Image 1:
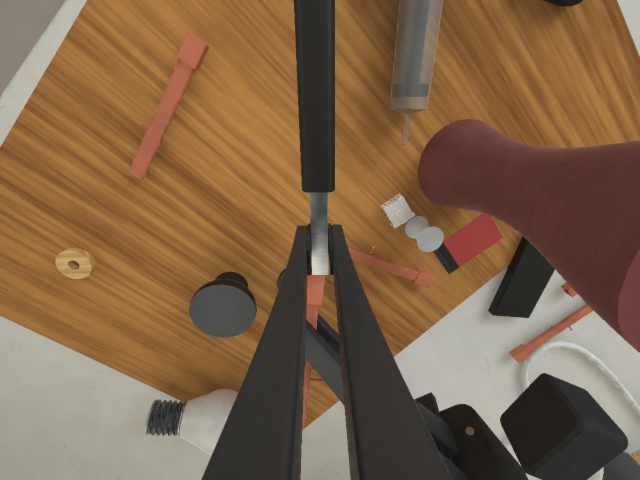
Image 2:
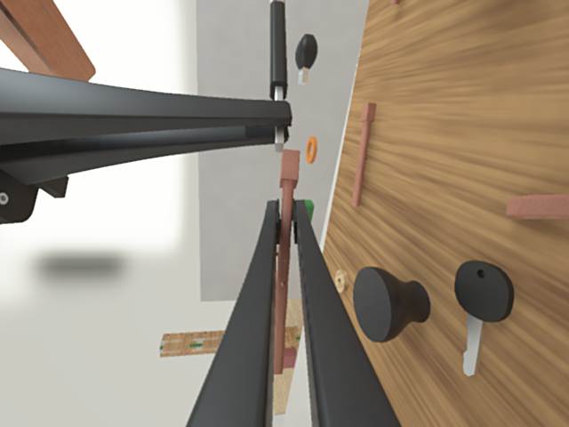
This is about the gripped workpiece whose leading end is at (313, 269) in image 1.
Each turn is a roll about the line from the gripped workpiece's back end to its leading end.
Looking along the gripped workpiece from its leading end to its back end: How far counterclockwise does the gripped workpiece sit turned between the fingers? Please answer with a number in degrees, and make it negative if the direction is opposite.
4.9
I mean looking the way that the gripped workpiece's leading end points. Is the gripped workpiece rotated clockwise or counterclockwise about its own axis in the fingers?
Clockwise
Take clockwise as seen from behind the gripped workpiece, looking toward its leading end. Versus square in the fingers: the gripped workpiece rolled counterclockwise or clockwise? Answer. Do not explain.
Clockwise
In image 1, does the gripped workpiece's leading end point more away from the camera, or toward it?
Toward
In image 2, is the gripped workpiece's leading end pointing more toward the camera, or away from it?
Away
